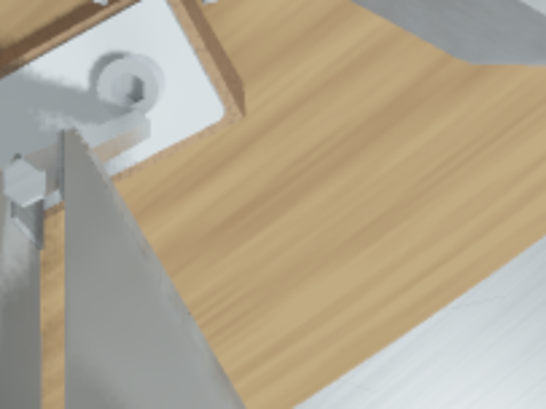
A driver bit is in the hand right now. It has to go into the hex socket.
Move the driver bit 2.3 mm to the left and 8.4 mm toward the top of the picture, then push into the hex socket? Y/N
No. Swing the driver bit's tail end 4 deg toward the bottom of the picture, pivoting on its tip. Then make that move, and slide it straight in.
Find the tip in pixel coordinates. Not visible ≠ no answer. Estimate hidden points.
[135, 127]
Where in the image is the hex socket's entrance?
[127, 89]
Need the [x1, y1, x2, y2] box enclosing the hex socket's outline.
[112, 72, 143, 106]
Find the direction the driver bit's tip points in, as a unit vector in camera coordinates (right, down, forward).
[0.27, -0.13, 0.95]
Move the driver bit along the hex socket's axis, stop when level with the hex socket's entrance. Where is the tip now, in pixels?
[137, 126]
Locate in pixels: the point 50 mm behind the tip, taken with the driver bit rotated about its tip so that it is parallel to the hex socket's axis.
[86, 174]
